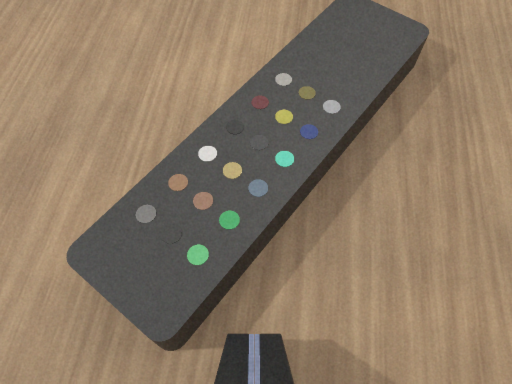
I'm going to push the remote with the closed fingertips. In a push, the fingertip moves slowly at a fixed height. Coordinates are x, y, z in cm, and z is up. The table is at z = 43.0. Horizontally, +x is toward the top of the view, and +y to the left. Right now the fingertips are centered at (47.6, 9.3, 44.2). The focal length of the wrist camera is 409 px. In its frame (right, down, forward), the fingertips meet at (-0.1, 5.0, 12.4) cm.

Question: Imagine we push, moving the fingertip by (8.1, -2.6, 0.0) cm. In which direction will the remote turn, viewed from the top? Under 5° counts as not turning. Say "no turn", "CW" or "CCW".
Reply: no turn

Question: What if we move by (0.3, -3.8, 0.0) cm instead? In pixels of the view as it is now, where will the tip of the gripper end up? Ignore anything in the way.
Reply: (375, 343)

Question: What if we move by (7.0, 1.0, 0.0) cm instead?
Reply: (228, 162)
